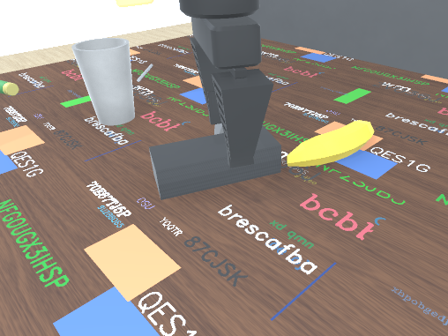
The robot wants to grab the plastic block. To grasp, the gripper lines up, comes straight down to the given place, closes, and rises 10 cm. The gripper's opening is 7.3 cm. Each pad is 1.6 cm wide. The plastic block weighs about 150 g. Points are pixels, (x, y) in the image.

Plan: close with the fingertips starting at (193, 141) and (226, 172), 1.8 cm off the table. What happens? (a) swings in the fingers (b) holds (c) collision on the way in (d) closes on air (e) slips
b
